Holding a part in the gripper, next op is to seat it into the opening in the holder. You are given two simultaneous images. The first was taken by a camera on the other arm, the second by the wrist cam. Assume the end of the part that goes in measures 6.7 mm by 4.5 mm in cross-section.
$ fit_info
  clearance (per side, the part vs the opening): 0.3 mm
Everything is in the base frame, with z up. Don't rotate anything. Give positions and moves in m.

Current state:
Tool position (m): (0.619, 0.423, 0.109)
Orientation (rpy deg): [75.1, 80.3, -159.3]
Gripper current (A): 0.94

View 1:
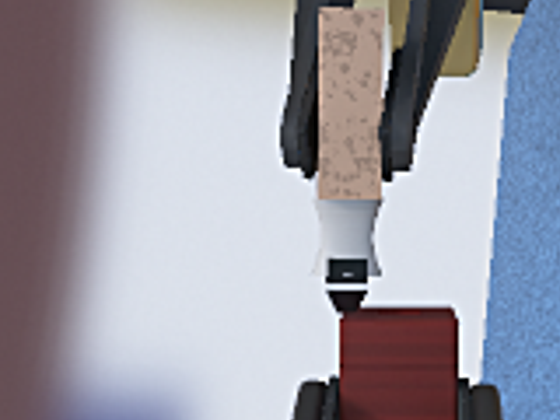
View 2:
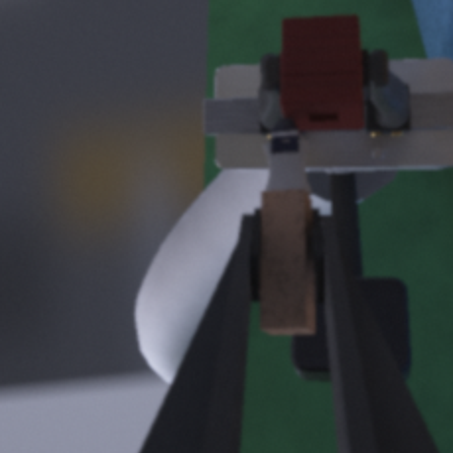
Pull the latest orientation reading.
[75.1, 80.3, -159.3]
